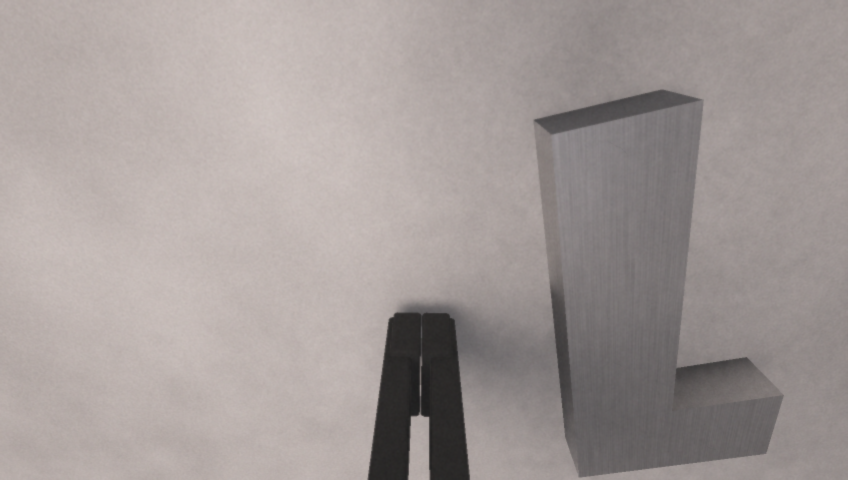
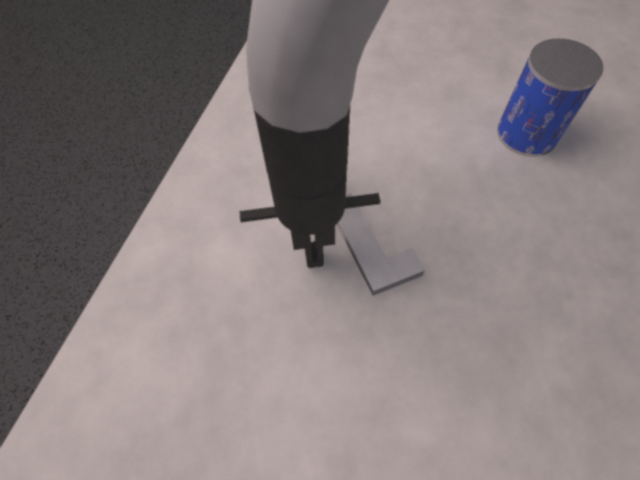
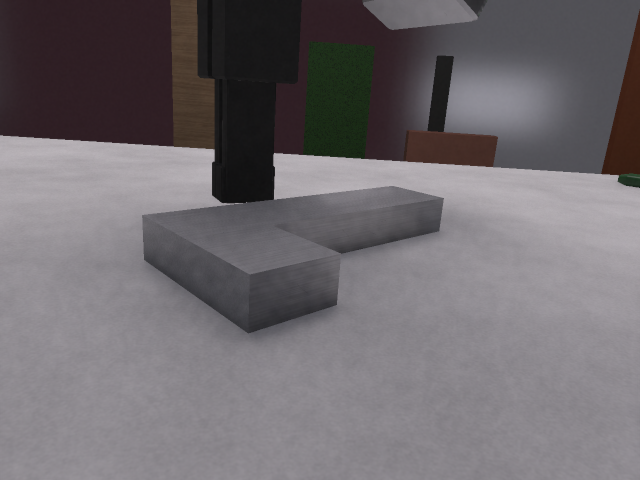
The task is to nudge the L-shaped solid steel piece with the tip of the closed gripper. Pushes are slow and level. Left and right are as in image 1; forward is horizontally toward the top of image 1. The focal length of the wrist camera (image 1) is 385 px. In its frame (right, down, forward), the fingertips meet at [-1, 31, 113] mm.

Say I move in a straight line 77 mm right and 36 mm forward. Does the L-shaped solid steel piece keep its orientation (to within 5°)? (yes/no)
no

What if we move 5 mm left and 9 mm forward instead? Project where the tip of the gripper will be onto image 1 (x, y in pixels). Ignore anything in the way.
[403, 320]

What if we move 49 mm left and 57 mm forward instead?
[201, 155]

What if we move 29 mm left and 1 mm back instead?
[322, 347]

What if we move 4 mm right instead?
[434, 344]
